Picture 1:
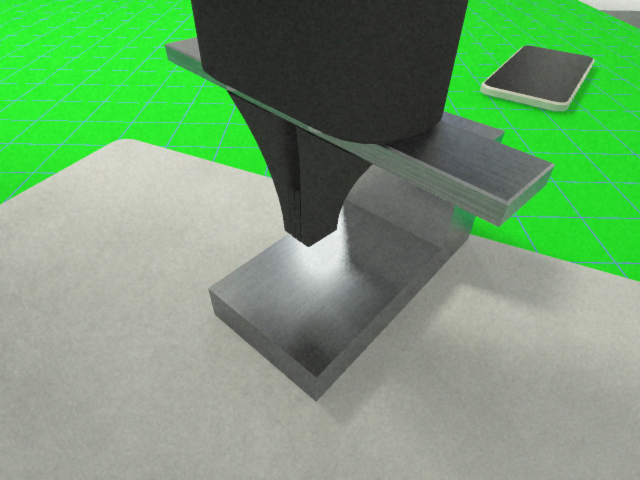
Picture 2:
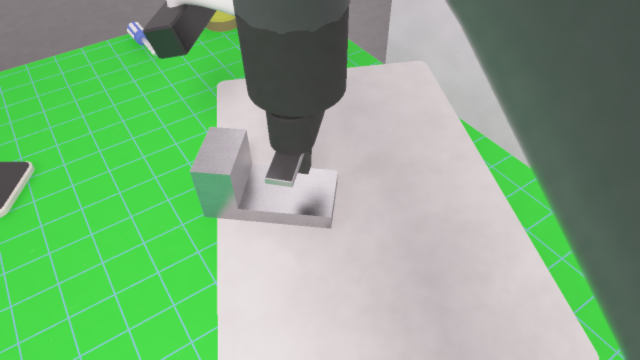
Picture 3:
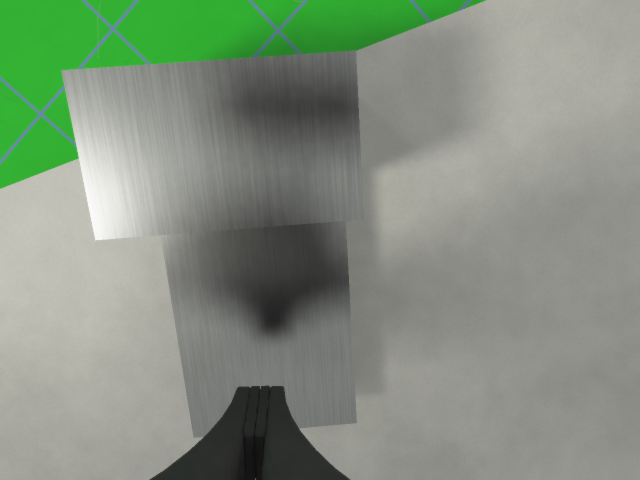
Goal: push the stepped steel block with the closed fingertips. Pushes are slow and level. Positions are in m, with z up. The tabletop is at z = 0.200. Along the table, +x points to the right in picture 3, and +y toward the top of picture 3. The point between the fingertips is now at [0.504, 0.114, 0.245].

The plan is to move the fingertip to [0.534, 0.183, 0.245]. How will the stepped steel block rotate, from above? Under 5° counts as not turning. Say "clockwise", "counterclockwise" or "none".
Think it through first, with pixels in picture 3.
The push goes from [261, 407] to [371, 156].
In picture 3, it goes mostly up.
The center of mass is at [250, 219]. Projected to the push's height, it's at [242, 239].
The push's line passes right of the center of mass.
Pushing up, right of the center of mass, turns it counterclockwise.
Answer: counterclockwise
